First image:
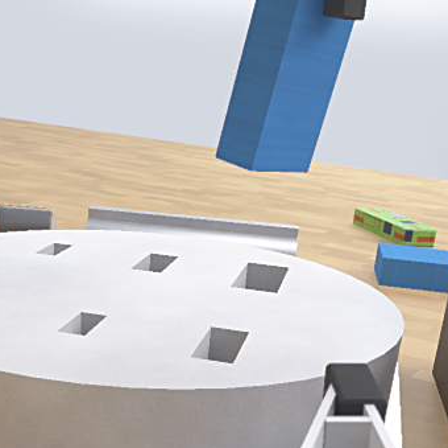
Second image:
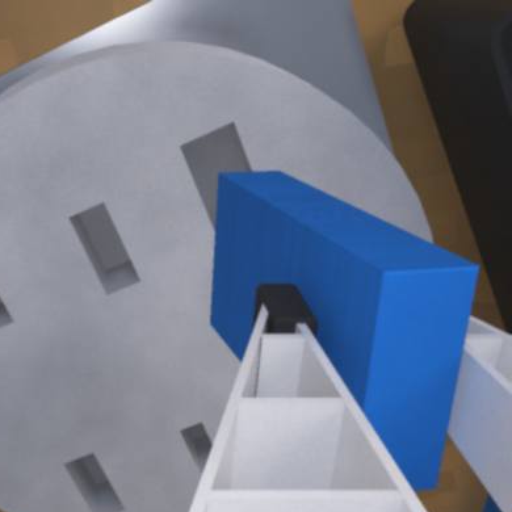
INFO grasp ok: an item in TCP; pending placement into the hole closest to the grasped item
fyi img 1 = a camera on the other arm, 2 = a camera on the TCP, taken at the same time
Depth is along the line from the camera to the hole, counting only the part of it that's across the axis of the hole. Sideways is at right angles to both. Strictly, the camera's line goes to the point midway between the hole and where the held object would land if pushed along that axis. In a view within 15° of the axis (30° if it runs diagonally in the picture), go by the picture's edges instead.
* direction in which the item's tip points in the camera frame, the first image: [-0.24, 0.88, 0.42]
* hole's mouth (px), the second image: (230, 195)
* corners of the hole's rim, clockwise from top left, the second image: (179, 145), (233, 121), (279, 243), (228, 264)
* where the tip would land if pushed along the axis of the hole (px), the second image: (218, 202)
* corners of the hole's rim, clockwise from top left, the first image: (247, 262), (289, 267), (277, 293), (230, 286)
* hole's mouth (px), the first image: (261, 276)
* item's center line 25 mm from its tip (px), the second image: (279, 279)
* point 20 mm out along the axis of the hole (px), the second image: (242, 215)
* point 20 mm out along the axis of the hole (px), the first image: (267, 225)

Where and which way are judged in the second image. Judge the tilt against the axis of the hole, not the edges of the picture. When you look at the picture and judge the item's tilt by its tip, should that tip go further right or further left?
The tip should go further right.

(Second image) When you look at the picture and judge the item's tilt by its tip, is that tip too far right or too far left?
The tip is too far left.
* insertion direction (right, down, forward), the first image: [-0.08, 0.92, 0.39]
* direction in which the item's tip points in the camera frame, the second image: [-0.16, -0.36, 0.92]
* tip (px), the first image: (263, 165)
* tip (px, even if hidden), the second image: (242, 249)

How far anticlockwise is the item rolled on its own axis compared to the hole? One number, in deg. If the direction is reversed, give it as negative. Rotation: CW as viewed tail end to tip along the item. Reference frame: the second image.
-25

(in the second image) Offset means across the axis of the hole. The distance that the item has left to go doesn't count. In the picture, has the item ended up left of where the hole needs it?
Yes

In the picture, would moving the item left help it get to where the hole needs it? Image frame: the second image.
No
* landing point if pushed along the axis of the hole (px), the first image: (250, 275)

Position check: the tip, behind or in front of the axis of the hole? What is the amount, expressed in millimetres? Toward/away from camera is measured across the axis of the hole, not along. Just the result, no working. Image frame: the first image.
0.2 mm behind

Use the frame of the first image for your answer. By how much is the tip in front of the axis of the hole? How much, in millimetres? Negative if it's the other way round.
-0.2
